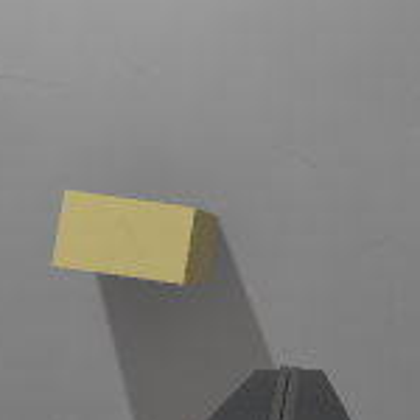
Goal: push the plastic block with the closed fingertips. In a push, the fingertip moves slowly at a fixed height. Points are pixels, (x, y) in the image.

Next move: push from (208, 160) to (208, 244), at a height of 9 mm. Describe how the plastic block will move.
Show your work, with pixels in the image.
In the image, it goes mostly down.
The center of mass is at (140, 238). Projected to the push's height, it's at (149, 239).
The push's line passes right of the center of mass.
Pushing down, right of the center of mass, turns it clockwise.
Answer: It slides, and turns clockwise by about 55° (seen from above).
